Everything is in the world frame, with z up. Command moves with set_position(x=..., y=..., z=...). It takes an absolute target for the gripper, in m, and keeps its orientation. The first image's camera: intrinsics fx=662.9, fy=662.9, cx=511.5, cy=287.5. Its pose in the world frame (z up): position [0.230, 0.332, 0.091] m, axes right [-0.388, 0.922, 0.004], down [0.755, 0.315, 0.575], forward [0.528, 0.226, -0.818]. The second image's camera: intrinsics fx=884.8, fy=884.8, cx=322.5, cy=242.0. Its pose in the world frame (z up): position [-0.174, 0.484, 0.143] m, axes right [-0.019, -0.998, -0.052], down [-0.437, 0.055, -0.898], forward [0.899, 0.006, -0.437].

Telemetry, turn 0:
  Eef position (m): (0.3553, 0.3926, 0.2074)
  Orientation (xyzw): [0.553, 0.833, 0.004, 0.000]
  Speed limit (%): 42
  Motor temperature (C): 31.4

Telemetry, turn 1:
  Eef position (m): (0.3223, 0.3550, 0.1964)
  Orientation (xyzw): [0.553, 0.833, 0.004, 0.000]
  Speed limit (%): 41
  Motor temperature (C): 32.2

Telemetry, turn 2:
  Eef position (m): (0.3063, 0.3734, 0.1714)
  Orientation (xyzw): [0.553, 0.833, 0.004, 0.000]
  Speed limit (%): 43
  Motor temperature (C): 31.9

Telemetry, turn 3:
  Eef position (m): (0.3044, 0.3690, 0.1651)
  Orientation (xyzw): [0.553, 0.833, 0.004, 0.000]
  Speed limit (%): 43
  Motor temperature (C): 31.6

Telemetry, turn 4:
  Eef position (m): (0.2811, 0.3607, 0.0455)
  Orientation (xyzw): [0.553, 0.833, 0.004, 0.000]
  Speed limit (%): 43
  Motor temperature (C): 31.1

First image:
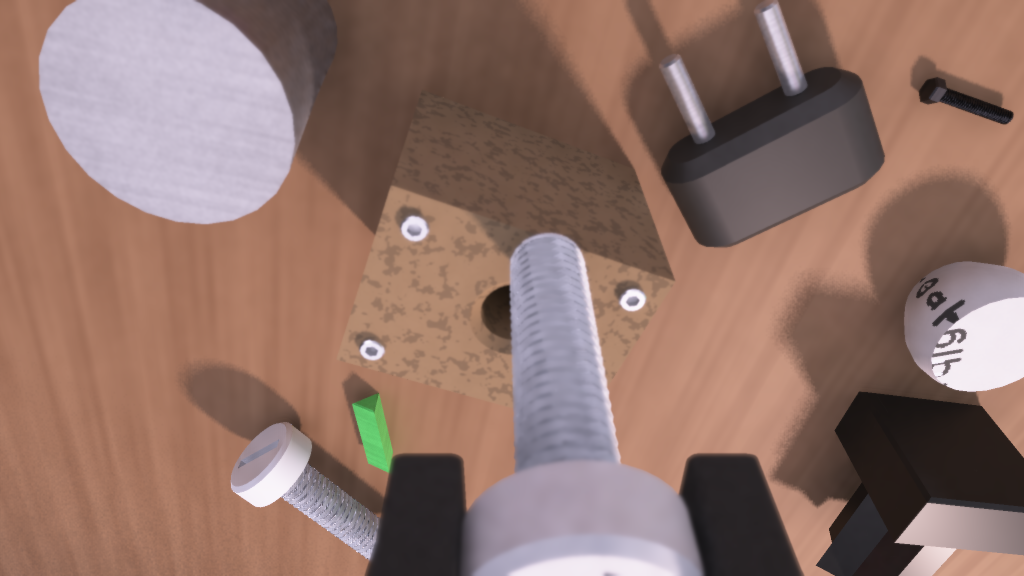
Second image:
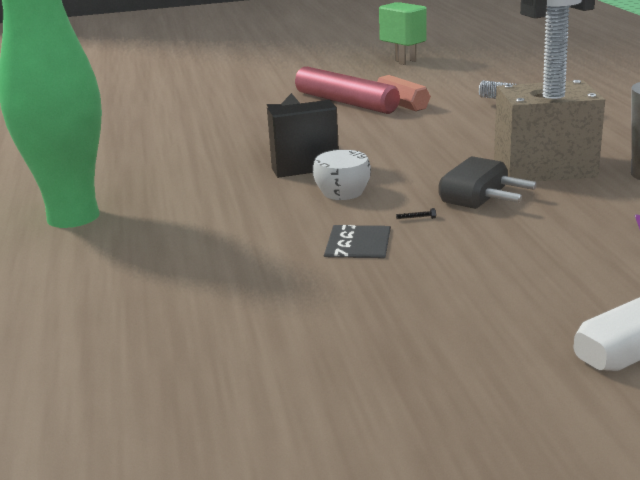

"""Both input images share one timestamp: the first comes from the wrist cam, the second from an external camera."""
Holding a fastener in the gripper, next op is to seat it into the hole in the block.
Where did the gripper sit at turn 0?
(0.3553, 0.3926, 0.2074)

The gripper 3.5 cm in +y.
set_position(x=0.2811, y=0.3957, z=0.0455)
